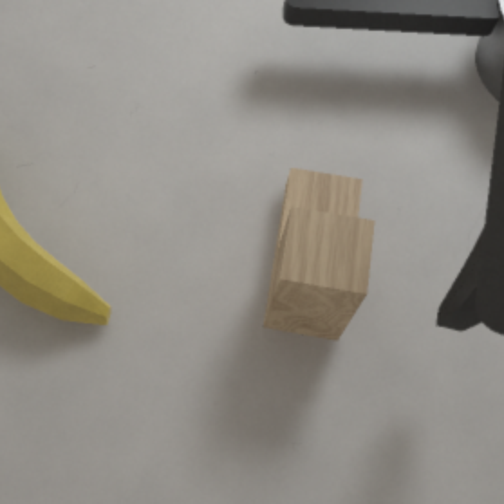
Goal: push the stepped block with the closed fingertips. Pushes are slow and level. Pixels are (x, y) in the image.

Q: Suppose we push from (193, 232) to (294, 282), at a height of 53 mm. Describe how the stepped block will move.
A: It slides, and turns counterclockwise by about 15° (seen from above).
